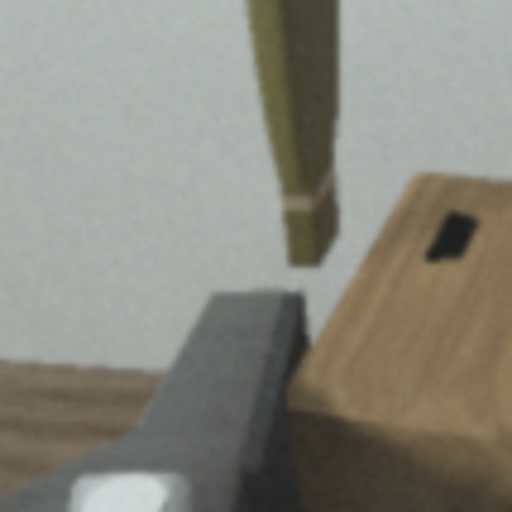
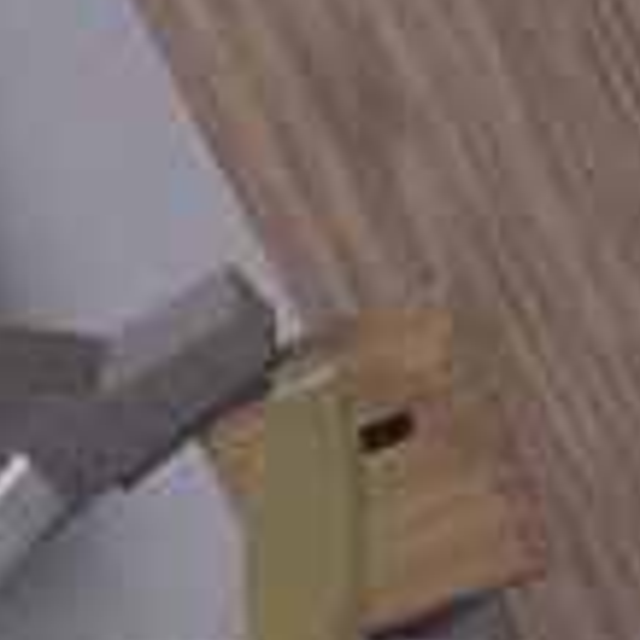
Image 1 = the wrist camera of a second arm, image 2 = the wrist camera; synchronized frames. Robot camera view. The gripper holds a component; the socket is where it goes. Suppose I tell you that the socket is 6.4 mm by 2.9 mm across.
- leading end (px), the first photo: (316, 247)
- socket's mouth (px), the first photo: (453, 237)
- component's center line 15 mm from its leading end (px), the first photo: (301, 72)
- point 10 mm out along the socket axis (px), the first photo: (439, 124)
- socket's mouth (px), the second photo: (384, 434)
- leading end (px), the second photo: (305, 368)
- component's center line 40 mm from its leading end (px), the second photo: (306, 599)
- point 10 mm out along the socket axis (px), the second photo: (383, 478)
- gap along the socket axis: 0.9 mm
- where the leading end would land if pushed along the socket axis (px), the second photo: (306, 365)
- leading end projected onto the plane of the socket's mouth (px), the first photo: (317, 256)

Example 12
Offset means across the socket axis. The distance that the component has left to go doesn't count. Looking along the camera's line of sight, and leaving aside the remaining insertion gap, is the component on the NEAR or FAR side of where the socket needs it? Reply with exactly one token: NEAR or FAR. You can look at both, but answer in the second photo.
NEAR

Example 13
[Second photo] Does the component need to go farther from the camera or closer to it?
Farther from the camera, by 6.4 mm.

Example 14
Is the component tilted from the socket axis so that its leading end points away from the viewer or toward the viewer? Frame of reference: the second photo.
toward

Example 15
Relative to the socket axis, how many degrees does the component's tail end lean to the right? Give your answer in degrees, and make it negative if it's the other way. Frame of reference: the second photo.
3

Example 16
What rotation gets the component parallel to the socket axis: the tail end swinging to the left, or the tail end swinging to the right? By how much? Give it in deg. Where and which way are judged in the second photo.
left, 3°

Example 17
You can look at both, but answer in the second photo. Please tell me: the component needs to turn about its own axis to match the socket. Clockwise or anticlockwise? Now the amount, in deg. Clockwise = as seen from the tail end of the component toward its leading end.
clockwise, 3°

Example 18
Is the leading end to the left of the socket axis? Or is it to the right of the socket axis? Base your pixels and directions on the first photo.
left

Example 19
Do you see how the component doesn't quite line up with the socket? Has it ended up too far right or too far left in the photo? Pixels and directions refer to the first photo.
It's ended up too far left.
